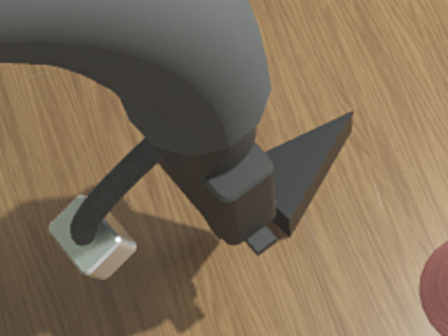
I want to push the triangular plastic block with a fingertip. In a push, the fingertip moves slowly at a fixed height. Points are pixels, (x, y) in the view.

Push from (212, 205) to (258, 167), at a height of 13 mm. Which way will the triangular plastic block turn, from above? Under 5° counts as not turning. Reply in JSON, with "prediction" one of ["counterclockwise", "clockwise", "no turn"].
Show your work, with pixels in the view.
In the view, it goes mostly right.
The center of mass is at (292, 174).
The push's line passes above the center of mass.
Pushing right, above the center of mass, turns it clockwise.
Answer: {"prediction": "clockwise"}
